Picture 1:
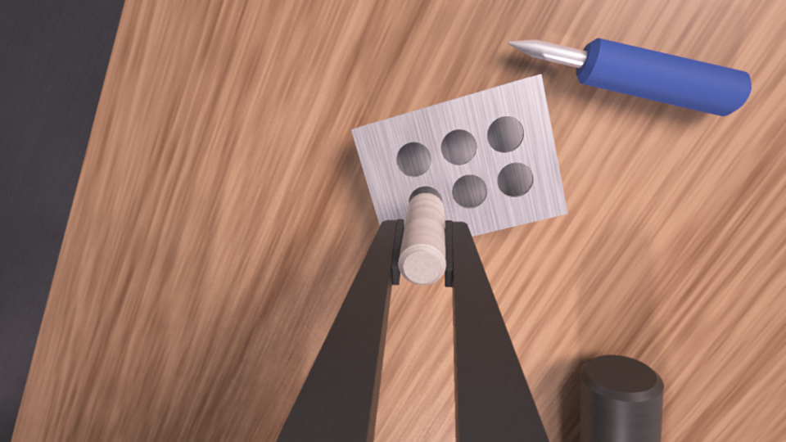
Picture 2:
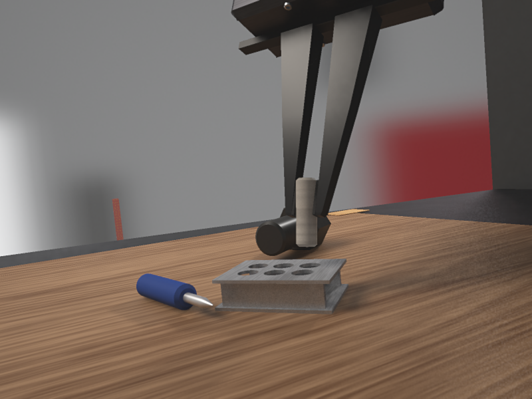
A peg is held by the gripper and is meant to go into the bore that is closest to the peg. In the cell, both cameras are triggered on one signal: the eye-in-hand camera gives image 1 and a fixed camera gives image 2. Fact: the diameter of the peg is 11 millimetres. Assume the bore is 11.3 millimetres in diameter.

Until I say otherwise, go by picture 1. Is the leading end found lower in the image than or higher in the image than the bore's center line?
higher

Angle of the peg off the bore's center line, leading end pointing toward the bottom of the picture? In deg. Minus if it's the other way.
-8

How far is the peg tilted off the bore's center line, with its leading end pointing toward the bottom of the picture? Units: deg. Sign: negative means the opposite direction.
-8

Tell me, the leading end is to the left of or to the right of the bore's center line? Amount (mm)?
0 mm
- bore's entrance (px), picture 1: [425, 203]
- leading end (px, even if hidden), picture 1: [425, 208]
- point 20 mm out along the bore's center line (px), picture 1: [423, 218]
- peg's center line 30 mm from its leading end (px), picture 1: [422, 255]
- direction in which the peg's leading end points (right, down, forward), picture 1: [0.10, -0.41, 0.91]
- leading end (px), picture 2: [306, 246]
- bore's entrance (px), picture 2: [309, 265]
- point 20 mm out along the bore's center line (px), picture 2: [306, 228]
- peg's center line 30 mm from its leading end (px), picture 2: [306, 189]
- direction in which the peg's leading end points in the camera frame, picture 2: [0.00, 1.00, -0.05]
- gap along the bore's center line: 10 mm
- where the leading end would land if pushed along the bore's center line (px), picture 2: [308, 265]
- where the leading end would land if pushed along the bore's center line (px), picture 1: [426, 200]

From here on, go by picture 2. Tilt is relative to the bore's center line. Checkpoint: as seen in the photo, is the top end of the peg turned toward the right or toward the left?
right

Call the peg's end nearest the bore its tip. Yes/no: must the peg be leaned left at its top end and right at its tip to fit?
yes
